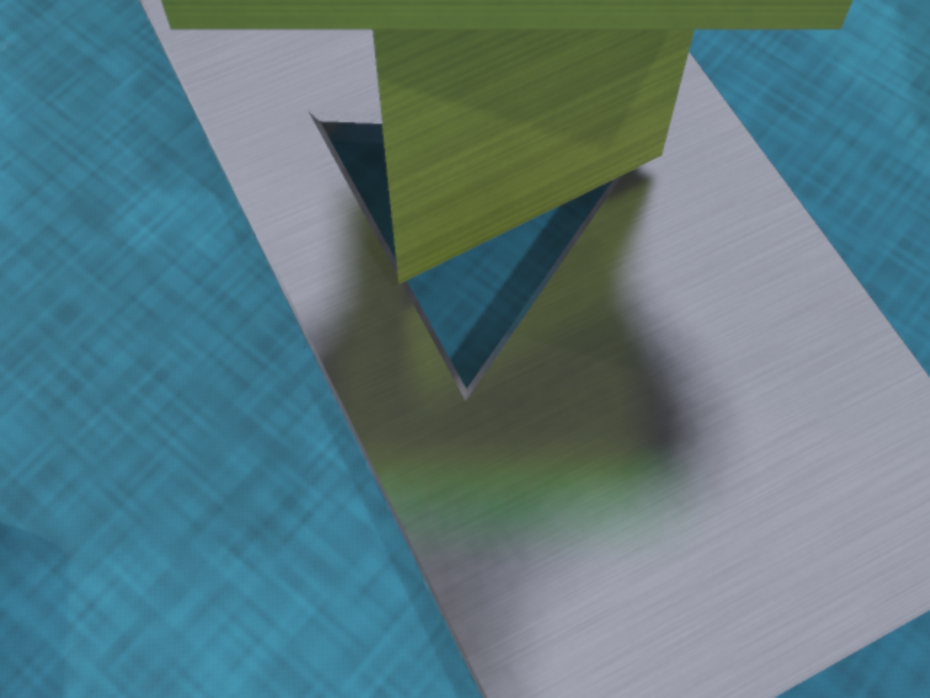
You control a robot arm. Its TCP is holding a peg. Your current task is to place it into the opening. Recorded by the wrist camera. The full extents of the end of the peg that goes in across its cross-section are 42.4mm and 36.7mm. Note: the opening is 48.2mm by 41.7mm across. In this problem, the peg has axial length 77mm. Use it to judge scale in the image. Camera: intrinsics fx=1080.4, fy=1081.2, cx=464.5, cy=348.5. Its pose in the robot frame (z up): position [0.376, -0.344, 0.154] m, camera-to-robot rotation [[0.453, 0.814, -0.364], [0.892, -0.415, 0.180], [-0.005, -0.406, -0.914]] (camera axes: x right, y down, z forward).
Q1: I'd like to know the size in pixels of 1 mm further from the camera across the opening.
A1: 6.1
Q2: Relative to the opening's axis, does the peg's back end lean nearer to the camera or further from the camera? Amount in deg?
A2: 3.7° further
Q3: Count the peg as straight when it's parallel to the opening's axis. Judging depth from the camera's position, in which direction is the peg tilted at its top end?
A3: Away from the camera's position
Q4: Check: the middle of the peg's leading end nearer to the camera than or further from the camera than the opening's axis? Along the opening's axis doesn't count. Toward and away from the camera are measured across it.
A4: Further
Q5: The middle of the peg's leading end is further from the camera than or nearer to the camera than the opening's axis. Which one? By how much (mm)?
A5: 6.4 mm further
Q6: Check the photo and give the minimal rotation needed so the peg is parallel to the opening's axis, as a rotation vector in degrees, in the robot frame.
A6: [2, 3, 0]
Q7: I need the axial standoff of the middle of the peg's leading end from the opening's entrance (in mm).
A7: 2.8
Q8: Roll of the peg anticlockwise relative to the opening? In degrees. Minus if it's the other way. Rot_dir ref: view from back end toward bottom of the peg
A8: -26.9
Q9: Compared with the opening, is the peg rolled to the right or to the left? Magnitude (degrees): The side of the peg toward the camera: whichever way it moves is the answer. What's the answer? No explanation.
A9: 26.9° left
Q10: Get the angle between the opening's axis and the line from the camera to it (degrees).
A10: 31.5
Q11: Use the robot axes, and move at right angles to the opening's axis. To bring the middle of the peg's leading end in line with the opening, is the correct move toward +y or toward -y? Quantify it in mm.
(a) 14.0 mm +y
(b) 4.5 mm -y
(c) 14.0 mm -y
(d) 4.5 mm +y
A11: b
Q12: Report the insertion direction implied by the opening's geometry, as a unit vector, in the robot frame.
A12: [0.00, 0.00, -1.00]
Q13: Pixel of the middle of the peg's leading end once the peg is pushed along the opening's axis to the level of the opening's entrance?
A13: [489, 166]
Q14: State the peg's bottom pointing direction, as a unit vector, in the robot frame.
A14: [0.05, -0.03, -1.00]
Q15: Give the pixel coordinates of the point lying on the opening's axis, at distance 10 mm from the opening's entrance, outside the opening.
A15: [477, 165]
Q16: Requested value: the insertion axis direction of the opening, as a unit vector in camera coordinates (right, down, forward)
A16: [0.01, 0.41, 0.91]
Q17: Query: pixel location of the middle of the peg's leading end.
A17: [489, 155]
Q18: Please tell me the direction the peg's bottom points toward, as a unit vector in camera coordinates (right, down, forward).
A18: [0.00, 0.46, 0.89]
